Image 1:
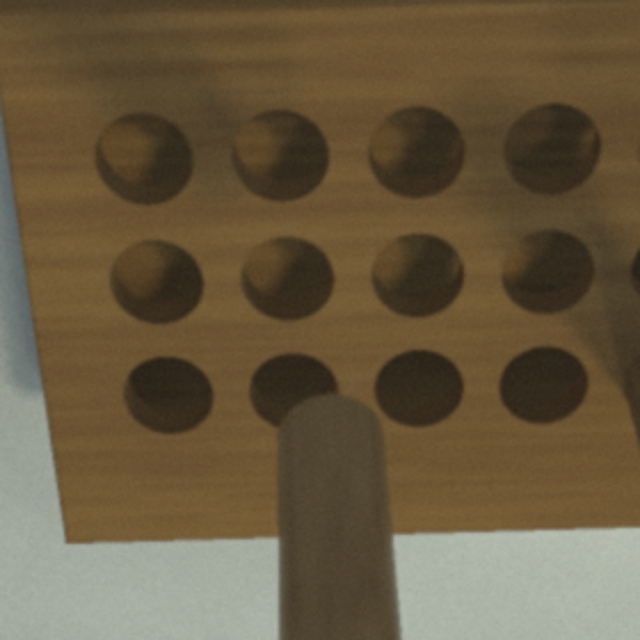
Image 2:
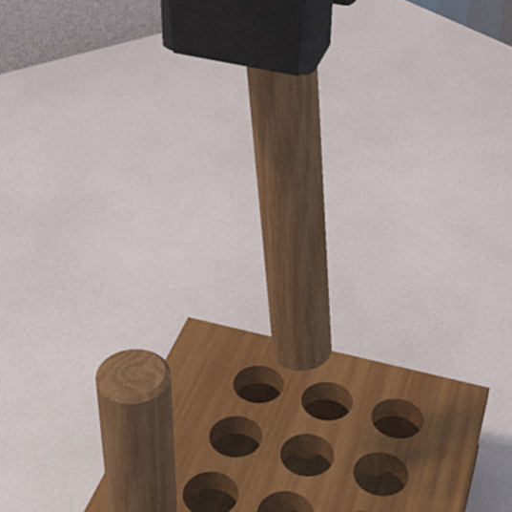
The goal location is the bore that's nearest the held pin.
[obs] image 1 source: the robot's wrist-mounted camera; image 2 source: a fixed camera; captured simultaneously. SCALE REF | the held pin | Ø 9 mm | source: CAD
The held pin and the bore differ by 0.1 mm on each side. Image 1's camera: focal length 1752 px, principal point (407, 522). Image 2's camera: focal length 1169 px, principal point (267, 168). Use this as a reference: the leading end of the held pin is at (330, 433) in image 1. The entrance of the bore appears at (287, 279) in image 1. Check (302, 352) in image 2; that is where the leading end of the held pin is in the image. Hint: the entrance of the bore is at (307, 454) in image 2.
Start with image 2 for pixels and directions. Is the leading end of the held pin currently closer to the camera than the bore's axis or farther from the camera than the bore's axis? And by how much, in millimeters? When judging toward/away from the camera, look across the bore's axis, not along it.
closer, 4.0 mm
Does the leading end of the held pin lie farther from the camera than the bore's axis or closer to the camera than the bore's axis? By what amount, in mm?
closer, 4.0 mm
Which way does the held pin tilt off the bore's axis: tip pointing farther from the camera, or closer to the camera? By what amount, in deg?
farther, 1 degree
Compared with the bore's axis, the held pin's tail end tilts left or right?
left
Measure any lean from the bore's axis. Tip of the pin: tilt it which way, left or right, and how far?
5° to the left
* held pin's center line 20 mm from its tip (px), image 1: (337, 589)
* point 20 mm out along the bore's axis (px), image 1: (282, 381)
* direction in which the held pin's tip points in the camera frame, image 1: [-0.06, -0.63, 0.78]
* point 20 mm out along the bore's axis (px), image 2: (311, 371)
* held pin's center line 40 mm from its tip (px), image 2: (286, 136)
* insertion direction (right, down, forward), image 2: [-0.02, 0.81, 0.59]
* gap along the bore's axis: 28.1 mm
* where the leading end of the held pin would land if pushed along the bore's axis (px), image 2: (296, 473)
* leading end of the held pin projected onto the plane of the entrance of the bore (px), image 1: (331, 283)
